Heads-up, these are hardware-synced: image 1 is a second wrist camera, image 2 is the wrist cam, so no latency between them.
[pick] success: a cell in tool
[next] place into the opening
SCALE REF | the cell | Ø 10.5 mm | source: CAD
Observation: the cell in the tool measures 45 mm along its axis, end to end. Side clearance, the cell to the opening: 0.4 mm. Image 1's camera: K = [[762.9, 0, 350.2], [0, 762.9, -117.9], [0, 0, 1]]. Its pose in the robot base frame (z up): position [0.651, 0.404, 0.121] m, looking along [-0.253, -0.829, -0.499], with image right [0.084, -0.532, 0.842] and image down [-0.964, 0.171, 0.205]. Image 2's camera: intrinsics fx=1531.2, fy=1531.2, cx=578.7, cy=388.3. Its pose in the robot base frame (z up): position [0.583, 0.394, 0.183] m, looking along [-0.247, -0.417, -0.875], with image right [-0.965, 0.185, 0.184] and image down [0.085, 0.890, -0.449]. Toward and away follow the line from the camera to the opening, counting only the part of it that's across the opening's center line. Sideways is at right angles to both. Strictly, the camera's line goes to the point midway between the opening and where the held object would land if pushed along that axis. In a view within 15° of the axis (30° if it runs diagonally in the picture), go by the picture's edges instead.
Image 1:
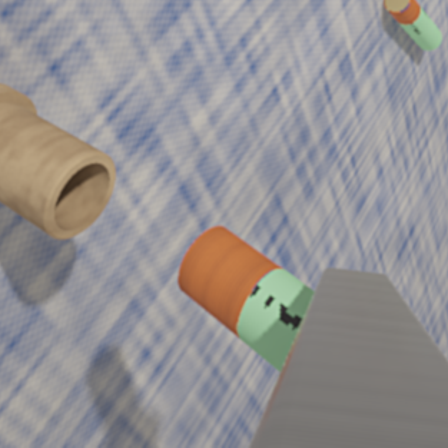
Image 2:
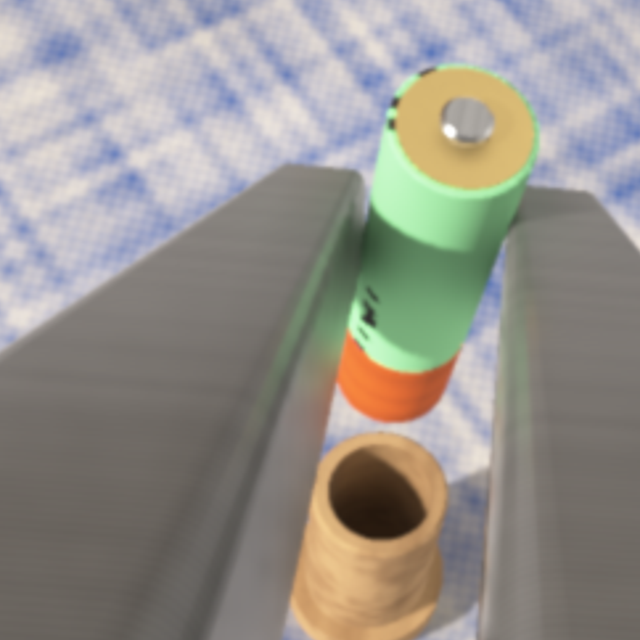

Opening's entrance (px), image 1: [83, 196]
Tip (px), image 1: [202, 257]
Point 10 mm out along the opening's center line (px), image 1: [124, 221]
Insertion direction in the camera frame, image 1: [-0.84, -0.20, 0.50]
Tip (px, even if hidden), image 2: [392, 372]
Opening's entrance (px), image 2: [380, 491]
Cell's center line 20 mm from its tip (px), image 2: [419, 280]
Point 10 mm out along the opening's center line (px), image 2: [387, 453]
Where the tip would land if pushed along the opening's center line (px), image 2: [373, 481]
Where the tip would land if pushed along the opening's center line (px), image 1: [89, 189]
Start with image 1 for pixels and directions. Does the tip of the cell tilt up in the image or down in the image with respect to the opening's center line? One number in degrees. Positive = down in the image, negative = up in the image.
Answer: -5
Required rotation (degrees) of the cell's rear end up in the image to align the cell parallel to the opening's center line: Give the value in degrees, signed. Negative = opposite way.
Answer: 5
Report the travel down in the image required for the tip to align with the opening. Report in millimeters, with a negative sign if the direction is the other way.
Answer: 1.4
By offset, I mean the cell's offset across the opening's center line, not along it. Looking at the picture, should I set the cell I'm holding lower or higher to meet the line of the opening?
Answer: lower
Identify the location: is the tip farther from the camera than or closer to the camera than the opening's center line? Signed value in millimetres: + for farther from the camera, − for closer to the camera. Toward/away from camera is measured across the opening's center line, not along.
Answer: 0.4
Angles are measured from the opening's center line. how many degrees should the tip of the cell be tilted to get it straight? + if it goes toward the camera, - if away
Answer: +2°
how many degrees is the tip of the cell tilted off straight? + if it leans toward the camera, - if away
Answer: -2°
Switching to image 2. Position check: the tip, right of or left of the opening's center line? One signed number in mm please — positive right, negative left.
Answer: -1.0
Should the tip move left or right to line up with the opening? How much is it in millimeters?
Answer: 1.0 mm right
